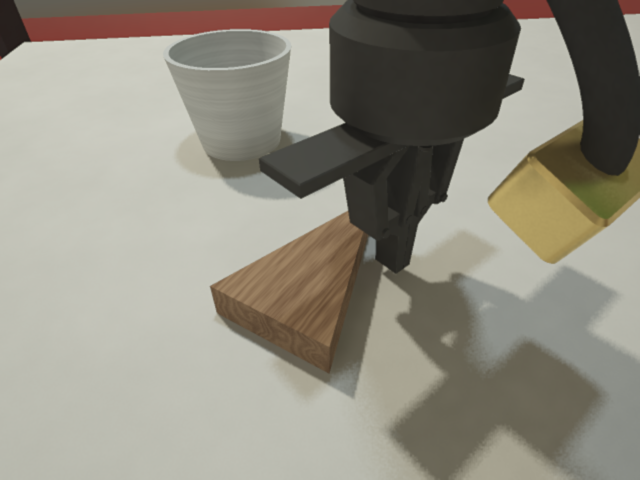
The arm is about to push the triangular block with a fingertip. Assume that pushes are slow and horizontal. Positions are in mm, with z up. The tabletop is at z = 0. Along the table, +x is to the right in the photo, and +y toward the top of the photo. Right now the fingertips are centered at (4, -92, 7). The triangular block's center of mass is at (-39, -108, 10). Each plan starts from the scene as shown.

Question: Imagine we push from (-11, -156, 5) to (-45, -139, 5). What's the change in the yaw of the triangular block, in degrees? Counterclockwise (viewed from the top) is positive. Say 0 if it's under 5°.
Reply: -25

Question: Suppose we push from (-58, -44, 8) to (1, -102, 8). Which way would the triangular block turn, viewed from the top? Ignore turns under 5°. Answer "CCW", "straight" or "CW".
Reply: CW

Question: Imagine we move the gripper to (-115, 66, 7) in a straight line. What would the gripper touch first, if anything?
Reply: The triangular block

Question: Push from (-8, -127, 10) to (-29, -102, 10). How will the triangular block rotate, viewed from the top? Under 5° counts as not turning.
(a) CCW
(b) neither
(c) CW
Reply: a

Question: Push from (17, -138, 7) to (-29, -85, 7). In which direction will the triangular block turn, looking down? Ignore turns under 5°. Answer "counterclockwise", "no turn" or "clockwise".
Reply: counterclockwise

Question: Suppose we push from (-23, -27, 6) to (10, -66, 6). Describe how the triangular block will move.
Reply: It slides, and turns clockwise by about 20° (seen from above).
